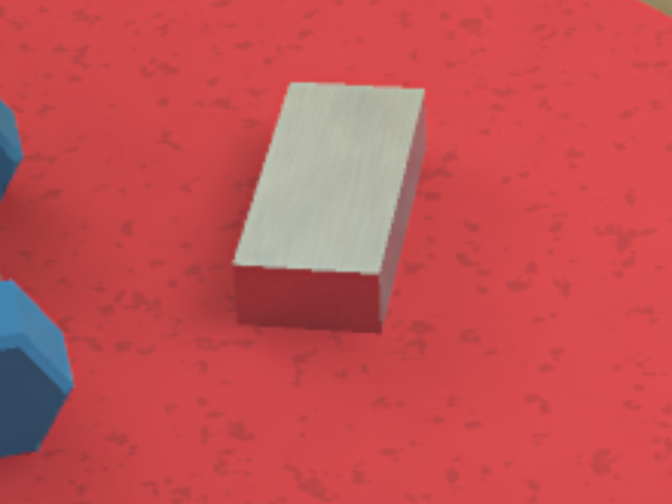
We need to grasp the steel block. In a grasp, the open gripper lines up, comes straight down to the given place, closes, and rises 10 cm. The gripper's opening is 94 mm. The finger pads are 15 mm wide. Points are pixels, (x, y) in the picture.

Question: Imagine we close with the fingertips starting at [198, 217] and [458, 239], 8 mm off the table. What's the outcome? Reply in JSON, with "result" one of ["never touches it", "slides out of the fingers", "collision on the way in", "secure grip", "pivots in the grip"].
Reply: {"result": "secure grip"}
